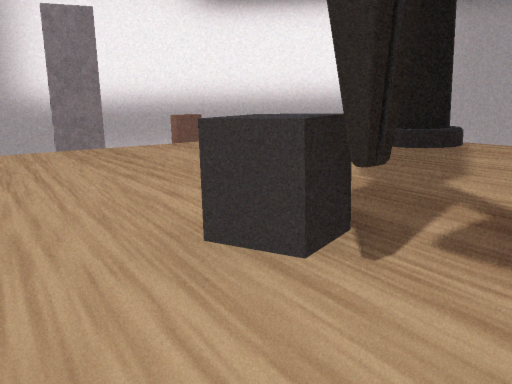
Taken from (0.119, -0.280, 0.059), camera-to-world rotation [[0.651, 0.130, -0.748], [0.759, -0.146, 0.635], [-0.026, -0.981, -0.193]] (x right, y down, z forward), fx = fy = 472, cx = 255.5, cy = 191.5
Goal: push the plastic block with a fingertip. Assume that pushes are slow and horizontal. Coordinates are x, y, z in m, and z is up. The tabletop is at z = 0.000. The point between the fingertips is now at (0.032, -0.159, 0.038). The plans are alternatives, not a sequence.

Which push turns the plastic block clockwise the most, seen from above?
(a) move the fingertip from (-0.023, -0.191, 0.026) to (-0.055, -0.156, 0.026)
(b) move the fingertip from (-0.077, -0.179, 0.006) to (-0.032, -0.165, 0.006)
(a)

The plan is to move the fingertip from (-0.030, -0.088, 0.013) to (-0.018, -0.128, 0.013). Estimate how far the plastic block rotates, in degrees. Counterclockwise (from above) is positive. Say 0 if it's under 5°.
-23

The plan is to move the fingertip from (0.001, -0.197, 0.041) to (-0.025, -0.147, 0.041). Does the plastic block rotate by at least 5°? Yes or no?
No
